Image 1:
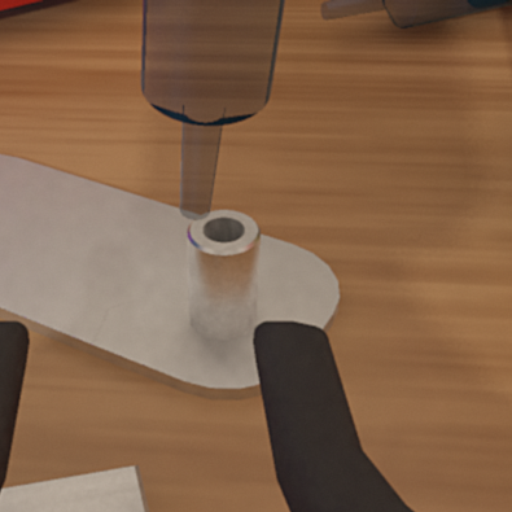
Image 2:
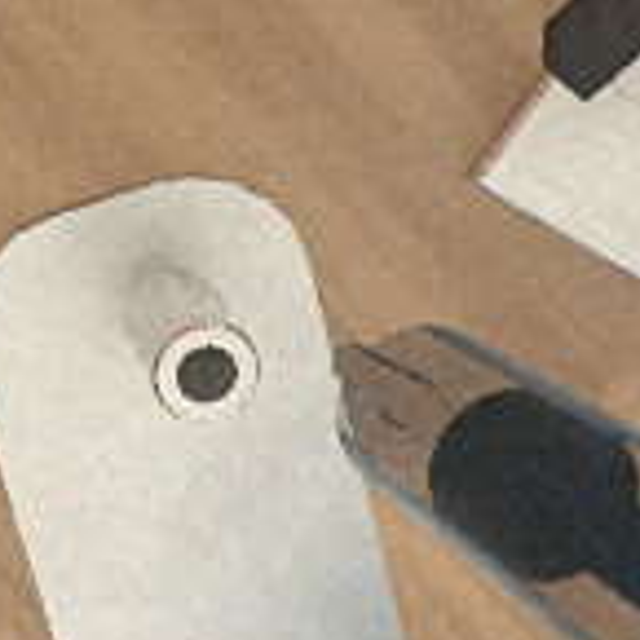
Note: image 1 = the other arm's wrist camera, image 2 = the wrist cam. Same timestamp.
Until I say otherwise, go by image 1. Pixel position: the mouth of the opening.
(223, 229)
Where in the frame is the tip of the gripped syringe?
(194, 209)
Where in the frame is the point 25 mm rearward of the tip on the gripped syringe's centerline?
(211, 18)
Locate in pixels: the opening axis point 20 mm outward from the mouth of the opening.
(225, 91)
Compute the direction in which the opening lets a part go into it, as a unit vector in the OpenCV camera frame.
[0.05, 0.74, 0.67]
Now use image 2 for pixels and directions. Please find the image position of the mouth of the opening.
(206, 374)
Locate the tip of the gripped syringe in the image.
(350, 363)
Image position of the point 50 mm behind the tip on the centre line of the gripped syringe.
(603, 531)
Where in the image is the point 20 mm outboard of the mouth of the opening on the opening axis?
(259, 463)
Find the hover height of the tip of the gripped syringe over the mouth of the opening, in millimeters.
10.5 mm
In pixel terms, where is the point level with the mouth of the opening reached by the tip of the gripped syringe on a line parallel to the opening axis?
(318, 321)
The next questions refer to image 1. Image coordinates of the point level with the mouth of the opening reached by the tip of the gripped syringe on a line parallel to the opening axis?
(195, 279)
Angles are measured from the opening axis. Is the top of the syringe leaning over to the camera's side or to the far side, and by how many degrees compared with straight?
To the camera's side, 7.5 degrees.
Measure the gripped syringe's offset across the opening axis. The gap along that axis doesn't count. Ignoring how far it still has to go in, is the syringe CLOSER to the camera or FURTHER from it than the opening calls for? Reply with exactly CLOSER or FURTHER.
CLOSER
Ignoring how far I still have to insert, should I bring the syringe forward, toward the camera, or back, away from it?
I should bring it back.
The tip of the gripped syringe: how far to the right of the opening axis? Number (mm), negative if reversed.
-3.5
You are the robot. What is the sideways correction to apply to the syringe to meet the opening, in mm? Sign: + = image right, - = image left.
+3.5 mm
